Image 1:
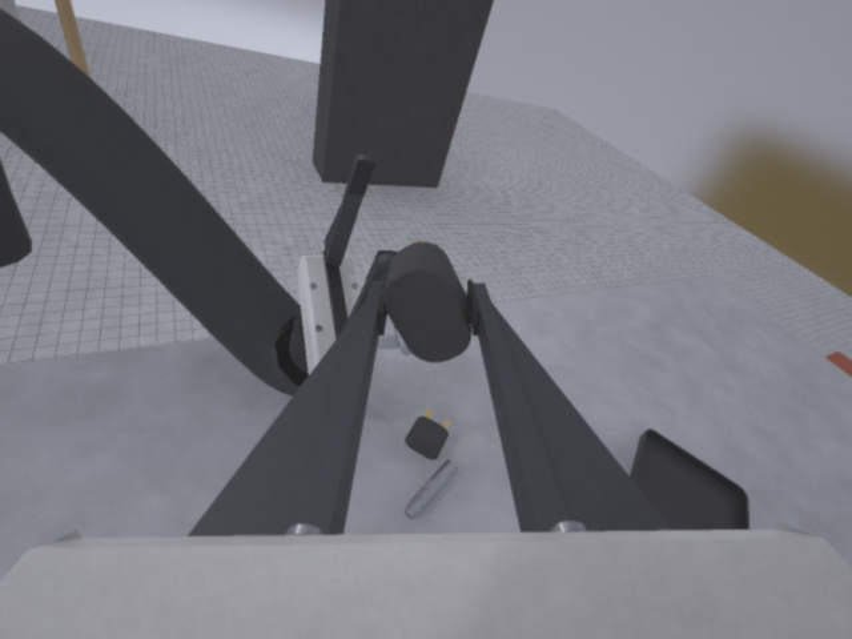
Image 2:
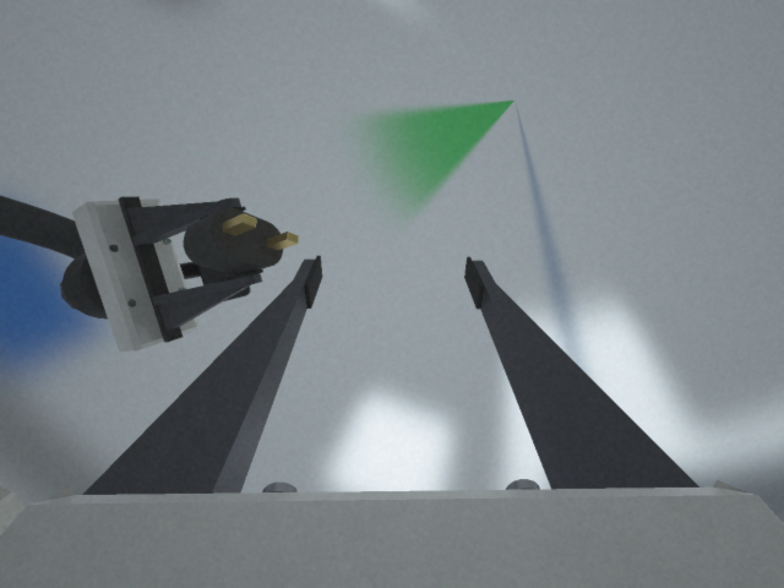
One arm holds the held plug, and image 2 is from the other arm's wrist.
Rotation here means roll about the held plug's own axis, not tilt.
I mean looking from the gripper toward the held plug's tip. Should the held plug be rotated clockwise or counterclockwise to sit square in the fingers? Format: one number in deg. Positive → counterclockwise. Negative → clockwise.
-27

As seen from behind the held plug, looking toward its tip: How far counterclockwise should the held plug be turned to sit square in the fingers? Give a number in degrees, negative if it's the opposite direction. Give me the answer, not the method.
-27

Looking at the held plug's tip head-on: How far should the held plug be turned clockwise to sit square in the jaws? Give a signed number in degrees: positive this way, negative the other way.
-27

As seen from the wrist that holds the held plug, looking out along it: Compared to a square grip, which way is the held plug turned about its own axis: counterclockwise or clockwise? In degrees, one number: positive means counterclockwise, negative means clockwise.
+27
